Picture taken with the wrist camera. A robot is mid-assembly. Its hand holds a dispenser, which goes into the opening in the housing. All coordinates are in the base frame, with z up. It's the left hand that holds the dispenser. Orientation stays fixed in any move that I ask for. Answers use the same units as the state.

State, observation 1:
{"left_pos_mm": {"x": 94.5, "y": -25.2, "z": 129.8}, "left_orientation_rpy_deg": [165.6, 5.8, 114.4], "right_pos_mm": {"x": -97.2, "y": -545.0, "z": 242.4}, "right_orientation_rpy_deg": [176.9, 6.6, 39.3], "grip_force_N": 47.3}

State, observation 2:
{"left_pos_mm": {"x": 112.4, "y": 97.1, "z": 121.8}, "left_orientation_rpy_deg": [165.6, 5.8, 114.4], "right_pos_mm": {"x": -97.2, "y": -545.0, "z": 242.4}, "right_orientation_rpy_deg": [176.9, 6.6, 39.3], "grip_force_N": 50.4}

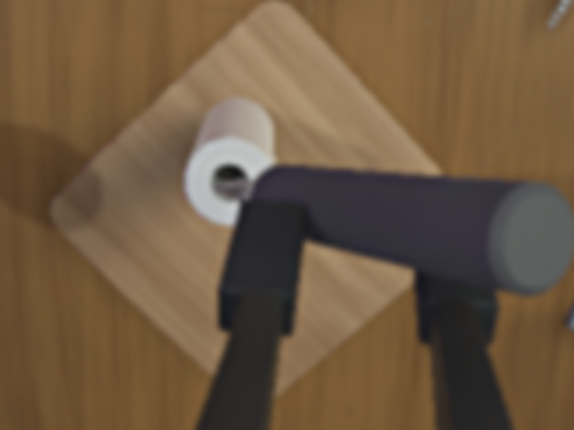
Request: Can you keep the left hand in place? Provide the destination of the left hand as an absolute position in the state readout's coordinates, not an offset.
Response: {"x": 112.4, "y": 97.1, "z": 121.8}

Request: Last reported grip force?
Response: 50.4 N
